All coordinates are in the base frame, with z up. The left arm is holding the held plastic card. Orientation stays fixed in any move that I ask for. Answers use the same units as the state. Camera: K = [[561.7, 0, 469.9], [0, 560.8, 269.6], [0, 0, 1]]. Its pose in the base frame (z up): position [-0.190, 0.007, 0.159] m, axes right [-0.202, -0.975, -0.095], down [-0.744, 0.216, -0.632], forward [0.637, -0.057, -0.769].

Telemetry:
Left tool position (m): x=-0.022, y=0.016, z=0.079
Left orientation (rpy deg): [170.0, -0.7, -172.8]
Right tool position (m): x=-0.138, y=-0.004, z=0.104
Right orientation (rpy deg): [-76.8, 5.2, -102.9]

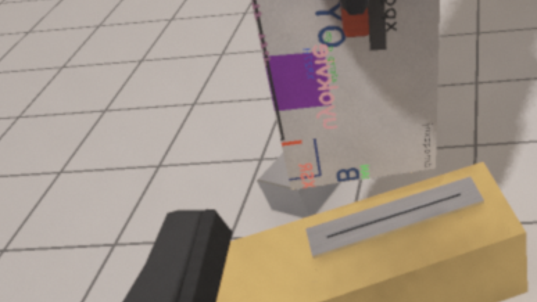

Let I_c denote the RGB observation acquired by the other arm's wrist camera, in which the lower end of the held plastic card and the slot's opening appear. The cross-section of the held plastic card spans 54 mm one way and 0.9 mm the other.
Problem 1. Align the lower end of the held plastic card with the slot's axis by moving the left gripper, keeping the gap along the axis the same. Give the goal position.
x=-0.027, y=0.009, z=0.079

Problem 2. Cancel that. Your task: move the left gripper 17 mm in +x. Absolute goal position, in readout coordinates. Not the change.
x=-0.005, y=0.016, z=0.079
